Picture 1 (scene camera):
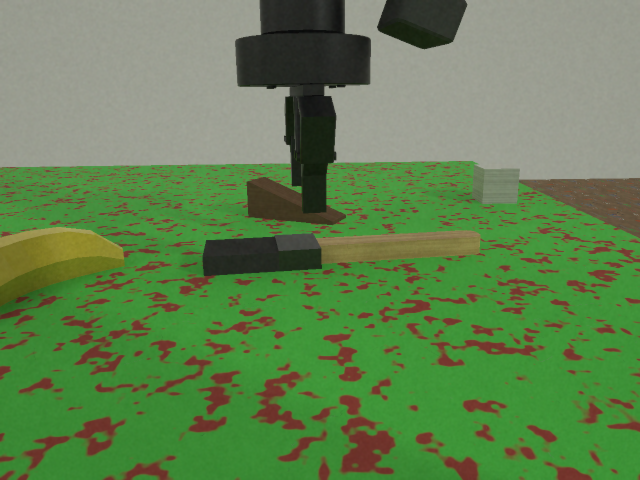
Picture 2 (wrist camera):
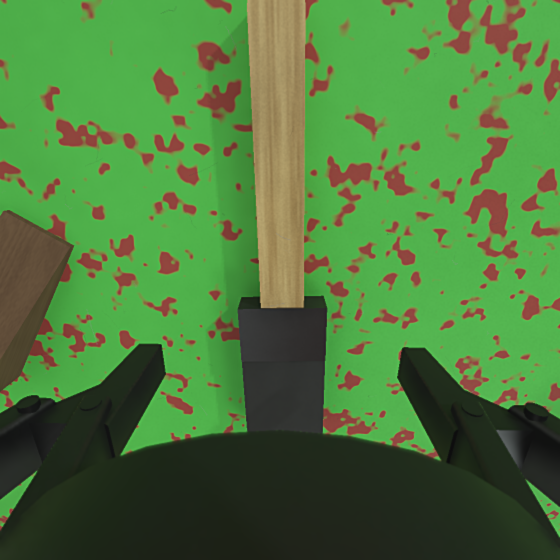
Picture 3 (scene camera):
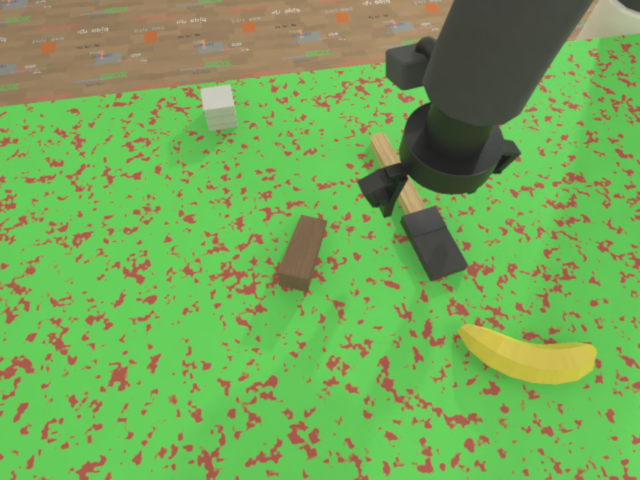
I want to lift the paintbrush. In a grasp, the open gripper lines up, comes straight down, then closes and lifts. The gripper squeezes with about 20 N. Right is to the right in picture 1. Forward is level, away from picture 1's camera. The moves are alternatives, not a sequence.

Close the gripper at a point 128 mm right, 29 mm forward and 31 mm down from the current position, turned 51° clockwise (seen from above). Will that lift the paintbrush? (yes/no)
no

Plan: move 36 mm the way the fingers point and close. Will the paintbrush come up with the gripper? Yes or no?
Yes

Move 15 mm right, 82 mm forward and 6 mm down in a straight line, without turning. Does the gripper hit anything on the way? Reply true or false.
false

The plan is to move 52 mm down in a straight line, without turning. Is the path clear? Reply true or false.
false

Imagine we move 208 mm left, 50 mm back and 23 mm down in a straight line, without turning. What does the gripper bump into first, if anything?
The banana

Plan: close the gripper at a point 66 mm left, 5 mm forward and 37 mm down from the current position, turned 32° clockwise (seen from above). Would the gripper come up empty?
Yes.

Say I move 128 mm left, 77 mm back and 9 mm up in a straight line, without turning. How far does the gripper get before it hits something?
All the way

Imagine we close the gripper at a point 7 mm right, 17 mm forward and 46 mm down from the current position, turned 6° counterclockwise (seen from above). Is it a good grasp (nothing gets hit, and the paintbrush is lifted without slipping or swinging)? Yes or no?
No

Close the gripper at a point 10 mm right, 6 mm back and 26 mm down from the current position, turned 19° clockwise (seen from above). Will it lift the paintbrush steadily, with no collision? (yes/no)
no

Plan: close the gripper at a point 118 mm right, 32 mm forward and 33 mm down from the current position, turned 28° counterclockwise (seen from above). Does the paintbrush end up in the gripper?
No

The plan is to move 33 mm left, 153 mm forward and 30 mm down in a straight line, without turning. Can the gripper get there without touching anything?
No.
